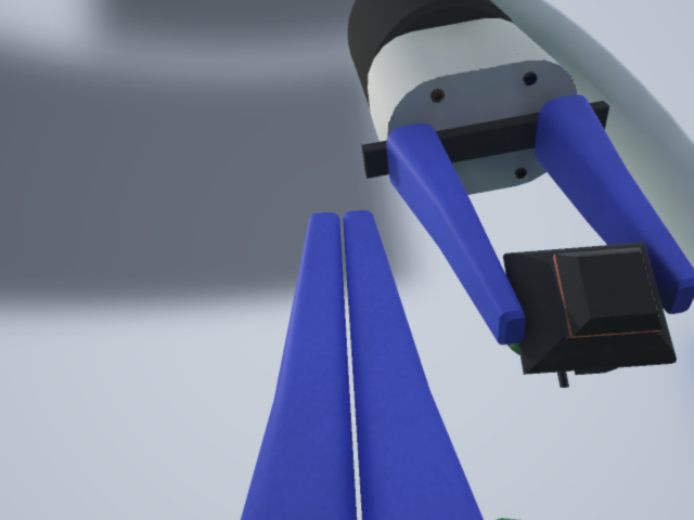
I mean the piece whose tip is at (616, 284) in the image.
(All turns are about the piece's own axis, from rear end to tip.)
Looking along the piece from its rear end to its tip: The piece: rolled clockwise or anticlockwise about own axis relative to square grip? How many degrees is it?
6° anticlockwise
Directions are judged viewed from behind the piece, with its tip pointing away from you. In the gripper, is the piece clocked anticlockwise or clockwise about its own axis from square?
Anticlockwise
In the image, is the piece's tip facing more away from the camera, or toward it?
Toward
